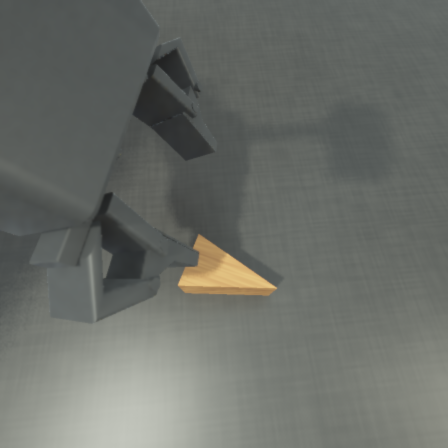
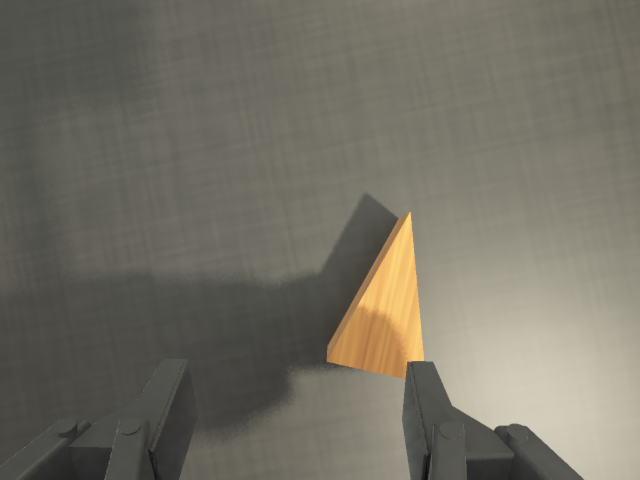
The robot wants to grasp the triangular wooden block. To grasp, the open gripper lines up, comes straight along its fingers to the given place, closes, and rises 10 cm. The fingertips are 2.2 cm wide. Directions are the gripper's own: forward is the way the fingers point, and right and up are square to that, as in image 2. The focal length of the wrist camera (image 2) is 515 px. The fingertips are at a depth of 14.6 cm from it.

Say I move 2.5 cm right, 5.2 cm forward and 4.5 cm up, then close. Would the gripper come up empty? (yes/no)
yes
